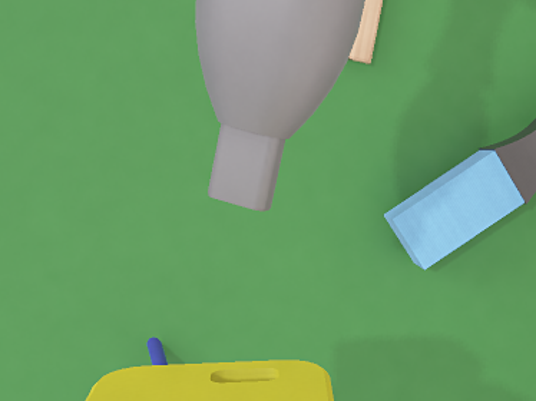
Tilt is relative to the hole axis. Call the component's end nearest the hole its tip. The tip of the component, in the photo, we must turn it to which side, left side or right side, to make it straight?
right

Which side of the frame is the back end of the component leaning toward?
Right

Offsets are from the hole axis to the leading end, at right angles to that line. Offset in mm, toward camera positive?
-5.5 mm

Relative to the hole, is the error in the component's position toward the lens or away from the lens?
Away from the lens
